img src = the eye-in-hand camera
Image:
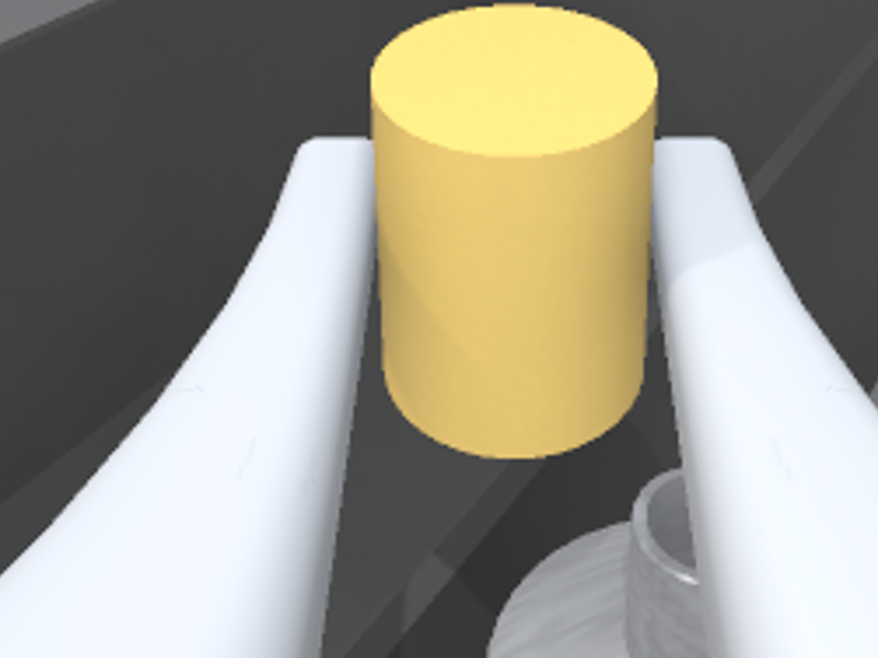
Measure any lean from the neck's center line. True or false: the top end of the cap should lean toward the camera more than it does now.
False
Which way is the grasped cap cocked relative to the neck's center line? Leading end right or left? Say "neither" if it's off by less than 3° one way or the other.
neither
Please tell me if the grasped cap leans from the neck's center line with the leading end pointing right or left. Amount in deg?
right, 1.0°
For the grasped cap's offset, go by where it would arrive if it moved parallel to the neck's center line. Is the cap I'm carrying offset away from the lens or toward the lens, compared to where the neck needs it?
It's offset toward the lens.
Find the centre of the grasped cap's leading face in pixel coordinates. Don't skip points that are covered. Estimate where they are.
[514, 360]
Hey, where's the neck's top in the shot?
[709, 521]
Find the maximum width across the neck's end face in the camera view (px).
159 px
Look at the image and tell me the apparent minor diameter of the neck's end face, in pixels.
117 px
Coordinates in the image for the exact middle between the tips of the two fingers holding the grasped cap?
[514, 169]
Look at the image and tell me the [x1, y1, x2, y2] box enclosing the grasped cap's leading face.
[384, 274, 643, 462]
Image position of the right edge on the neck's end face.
[788, 529]
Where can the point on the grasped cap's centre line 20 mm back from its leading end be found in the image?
[513, 77]
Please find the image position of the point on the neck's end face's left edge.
[632, 513]
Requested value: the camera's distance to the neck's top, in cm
9.8 cm
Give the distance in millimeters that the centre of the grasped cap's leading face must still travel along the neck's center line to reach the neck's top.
12.5 mm
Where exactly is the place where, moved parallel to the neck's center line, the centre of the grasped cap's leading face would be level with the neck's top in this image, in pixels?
[509, 522]
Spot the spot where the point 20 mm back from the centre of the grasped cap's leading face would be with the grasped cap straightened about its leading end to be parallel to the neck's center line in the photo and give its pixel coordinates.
[522, 66]
